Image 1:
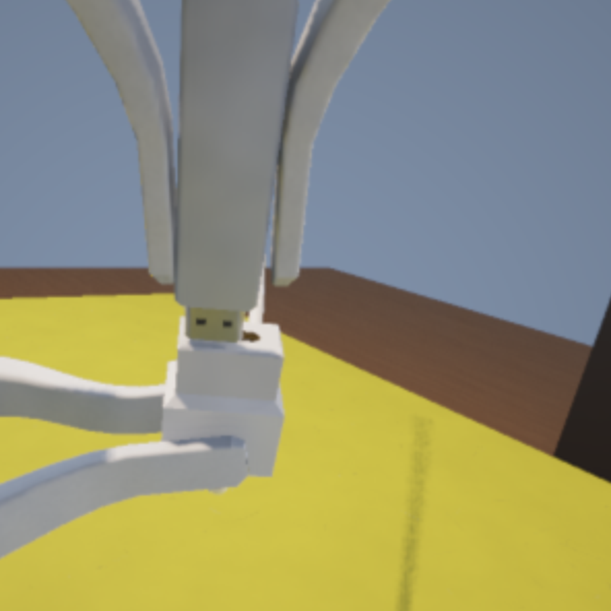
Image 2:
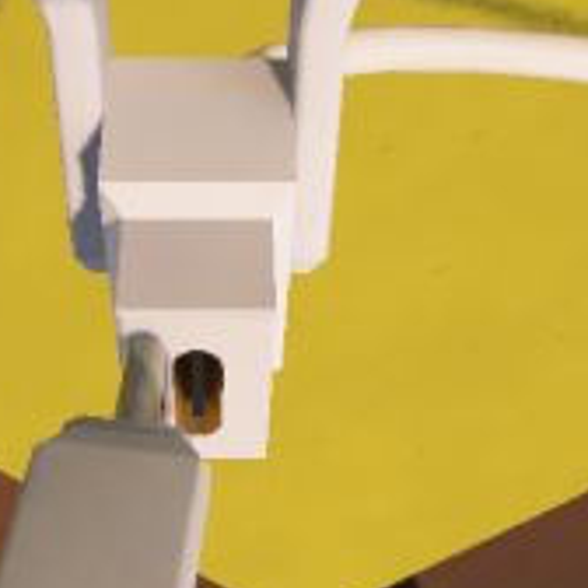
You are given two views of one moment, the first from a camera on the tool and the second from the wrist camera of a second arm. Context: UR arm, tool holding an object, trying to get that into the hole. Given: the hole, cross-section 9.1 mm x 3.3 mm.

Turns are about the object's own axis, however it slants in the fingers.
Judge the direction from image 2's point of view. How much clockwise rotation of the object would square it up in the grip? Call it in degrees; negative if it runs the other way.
0
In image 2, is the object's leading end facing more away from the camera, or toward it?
Away
